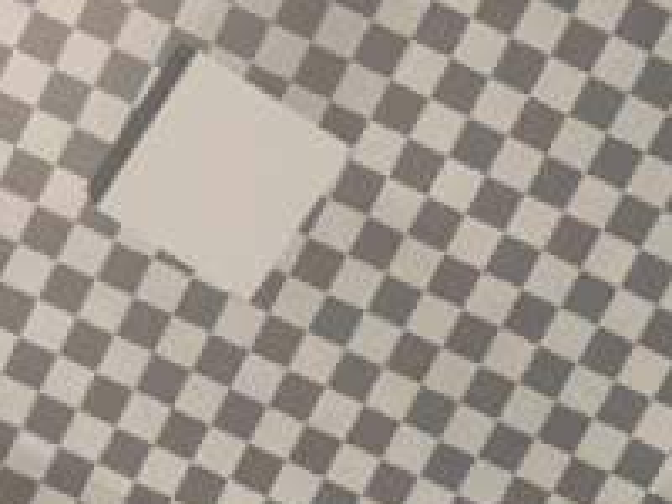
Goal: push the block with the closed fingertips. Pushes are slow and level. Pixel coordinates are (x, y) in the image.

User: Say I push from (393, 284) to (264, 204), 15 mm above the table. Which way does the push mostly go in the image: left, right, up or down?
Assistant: left

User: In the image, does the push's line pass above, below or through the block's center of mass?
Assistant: Through it

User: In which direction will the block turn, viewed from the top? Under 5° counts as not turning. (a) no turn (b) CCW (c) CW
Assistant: a
